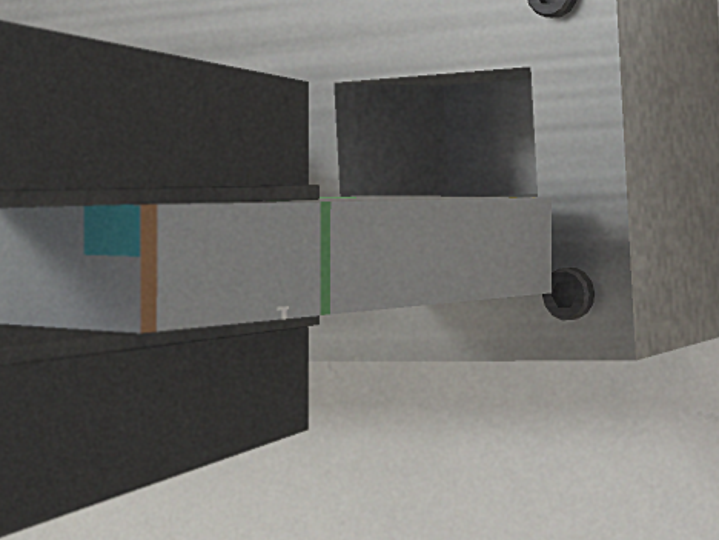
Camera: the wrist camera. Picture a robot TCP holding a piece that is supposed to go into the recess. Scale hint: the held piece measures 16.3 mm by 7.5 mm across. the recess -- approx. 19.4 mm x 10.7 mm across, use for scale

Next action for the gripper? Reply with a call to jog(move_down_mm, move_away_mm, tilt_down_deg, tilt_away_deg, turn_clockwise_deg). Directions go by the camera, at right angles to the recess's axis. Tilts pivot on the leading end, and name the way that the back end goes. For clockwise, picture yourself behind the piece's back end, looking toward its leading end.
jog(-8.9, 4.5, 2, -6, -3)
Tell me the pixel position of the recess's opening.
(433, 138)
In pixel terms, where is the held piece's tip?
(468, 243)
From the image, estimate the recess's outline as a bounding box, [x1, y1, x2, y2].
[333, 66, 537, 206]
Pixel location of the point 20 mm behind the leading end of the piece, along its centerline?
(302, 251)
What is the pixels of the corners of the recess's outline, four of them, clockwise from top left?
(333, 82), (530, 66), (537, 196), (340, 206)
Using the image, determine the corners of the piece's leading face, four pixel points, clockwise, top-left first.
(390, 195), (551, 197), (551, 292), (390, 285)
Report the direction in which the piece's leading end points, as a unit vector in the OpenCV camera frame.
[0.51, 0.00, 0.86]
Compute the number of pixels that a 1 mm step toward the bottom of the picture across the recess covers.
11.9
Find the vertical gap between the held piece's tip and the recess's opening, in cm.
0.29
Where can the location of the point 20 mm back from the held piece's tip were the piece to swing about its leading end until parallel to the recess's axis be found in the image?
(325, 260)
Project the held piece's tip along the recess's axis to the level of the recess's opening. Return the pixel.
(486, 240)
